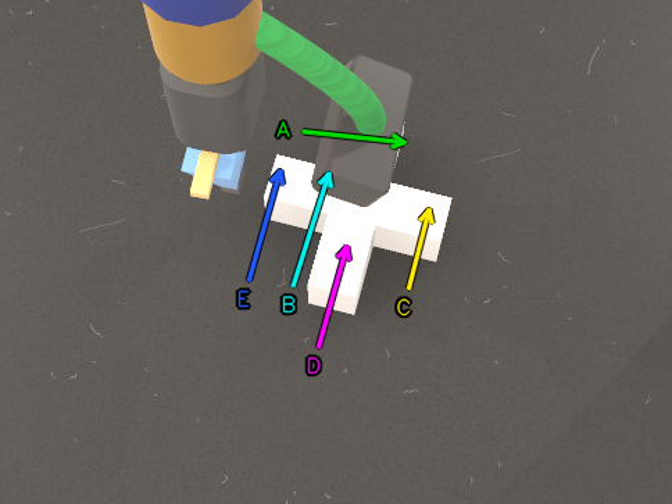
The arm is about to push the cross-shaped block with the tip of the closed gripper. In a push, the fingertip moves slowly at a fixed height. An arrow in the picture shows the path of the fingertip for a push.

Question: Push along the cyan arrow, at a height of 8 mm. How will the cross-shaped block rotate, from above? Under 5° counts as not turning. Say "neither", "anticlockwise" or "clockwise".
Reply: clockwise

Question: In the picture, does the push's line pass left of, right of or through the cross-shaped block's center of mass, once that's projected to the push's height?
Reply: Left of it

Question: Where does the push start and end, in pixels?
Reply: From [293, 285] to [328, 173]
